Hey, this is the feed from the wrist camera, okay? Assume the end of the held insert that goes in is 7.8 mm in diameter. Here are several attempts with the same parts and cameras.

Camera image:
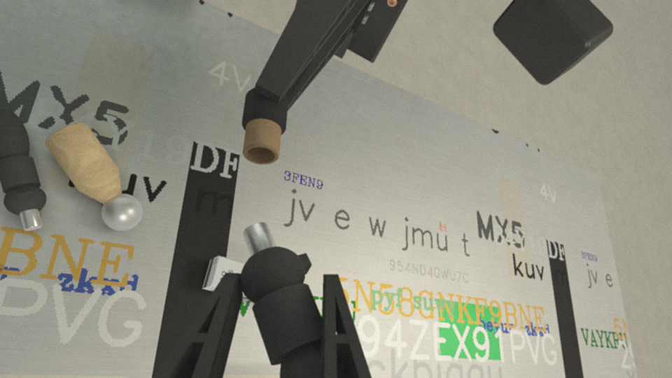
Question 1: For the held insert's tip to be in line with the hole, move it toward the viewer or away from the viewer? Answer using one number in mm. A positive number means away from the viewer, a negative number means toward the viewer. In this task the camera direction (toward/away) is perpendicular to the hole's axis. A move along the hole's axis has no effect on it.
-2.0
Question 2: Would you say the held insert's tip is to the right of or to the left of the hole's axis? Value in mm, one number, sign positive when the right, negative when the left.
0.7
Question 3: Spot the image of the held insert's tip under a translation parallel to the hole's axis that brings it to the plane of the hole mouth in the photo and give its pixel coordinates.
(262, 159)

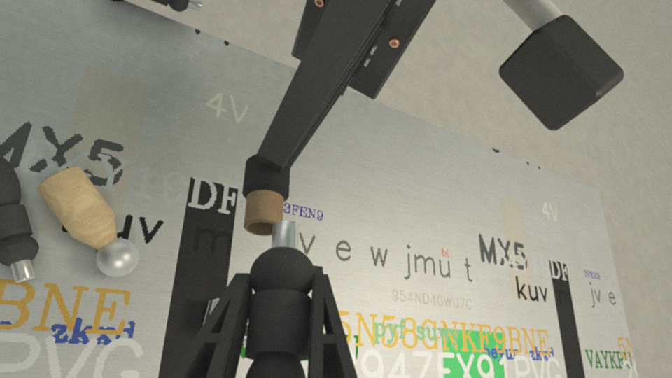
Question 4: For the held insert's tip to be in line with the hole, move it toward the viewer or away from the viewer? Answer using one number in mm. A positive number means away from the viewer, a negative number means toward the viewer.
3.3
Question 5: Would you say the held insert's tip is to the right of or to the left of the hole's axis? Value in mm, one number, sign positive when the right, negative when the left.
6.8
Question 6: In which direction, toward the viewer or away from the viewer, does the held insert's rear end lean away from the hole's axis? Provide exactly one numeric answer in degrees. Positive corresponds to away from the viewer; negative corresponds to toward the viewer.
-0.6
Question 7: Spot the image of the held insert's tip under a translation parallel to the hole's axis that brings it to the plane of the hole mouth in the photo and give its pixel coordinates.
(286, 225)

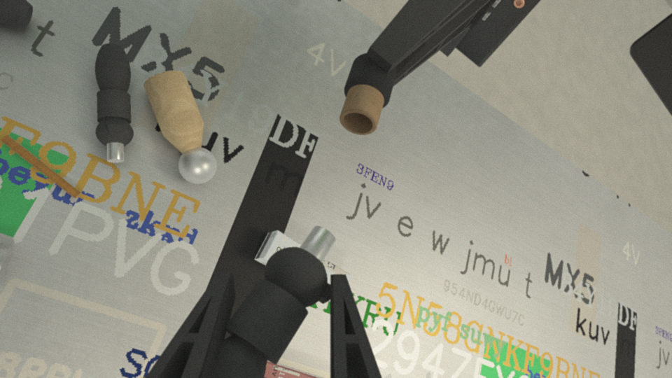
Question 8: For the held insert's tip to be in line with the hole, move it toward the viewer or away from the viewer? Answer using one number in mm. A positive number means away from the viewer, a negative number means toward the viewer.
-16.0
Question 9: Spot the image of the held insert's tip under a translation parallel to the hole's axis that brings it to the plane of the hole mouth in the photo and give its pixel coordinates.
(349, 153)

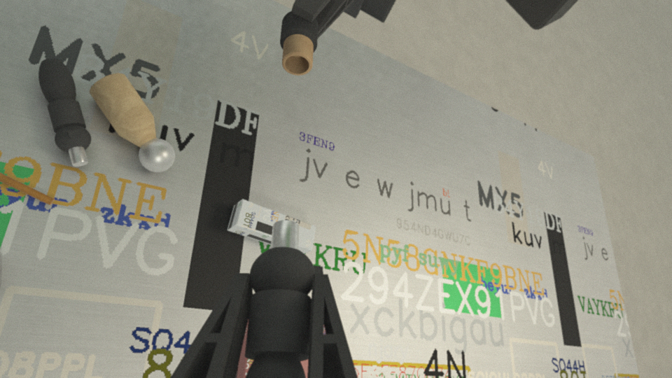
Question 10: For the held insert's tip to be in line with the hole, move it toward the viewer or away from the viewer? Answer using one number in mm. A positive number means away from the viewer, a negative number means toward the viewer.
0.0
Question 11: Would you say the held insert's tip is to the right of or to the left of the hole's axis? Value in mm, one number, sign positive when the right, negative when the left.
0.0
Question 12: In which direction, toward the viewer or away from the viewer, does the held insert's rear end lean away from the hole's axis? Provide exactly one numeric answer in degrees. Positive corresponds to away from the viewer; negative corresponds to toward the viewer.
0.0
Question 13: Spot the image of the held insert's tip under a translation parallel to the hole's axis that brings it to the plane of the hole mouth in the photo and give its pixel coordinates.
(297, 64)

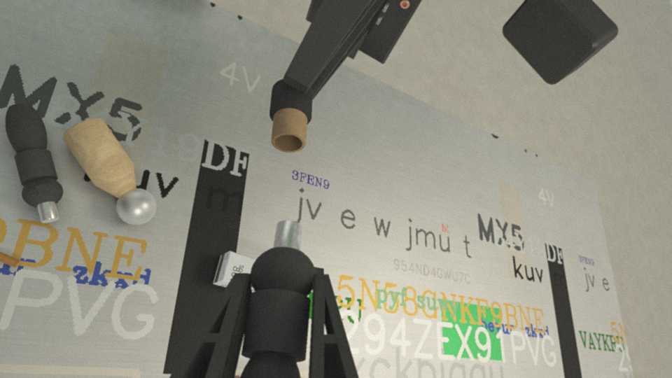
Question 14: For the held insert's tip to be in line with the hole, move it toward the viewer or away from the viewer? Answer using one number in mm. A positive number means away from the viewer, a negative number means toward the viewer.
-0.8
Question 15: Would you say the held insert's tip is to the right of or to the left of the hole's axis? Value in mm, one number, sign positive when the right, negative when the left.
2.0
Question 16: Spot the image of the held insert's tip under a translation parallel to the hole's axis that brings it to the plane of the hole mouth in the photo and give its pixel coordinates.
(294, 145)

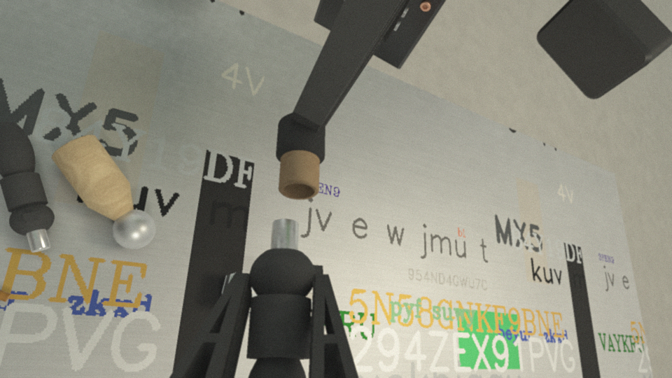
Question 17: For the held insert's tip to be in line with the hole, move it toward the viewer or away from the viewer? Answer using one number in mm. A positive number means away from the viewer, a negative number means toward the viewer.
-7.7
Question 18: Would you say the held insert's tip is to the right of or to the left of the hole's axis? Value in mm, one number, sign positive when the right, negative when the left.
-3.2
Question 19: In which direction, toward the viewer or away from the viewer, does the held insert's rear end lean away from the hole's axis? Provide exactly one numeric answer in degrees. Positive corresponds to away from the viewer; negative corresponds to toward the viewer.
4.2
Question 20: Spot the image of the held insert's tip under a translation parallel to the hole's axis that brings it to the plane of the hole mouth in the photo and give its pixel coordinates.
(286, 202)

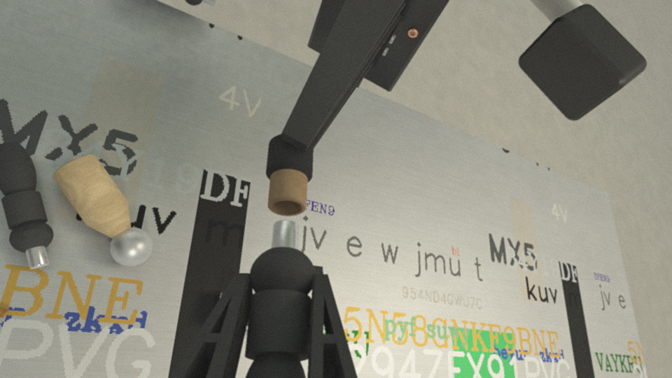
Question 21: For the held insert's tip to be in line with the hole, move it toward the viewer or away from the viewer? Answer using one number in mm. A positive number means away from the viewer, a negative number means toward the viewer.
-1.9
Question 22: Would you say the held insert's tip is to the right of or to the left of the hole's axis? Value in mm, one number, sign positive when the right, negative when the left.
0.2
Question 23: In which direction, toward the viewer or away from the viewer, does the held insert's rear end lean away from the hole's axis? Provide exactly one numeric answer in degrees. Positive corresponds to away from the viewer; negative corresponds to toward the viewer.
0.0
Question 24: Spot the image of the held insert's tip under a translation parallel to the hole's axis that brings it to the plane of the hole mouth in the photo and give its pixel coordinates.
(287, 211)

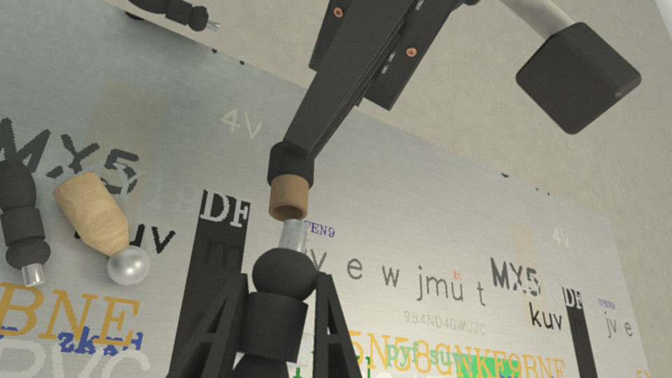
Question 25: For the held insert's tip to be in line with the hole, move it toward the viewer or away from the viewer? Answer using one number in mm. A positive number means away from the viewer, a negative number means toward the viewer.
0.4
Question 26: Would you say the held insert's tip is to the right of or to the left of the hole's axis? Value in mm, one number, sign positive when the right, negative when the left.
2.9
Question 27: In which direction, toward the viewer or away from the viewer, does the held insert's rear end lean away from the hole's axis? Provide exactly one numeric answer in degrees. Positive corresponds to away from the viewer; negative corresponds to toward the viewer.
12.9
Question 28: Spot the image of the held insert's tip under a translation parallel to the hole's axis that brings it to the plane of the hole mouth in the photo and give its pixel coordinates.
(297, 213)
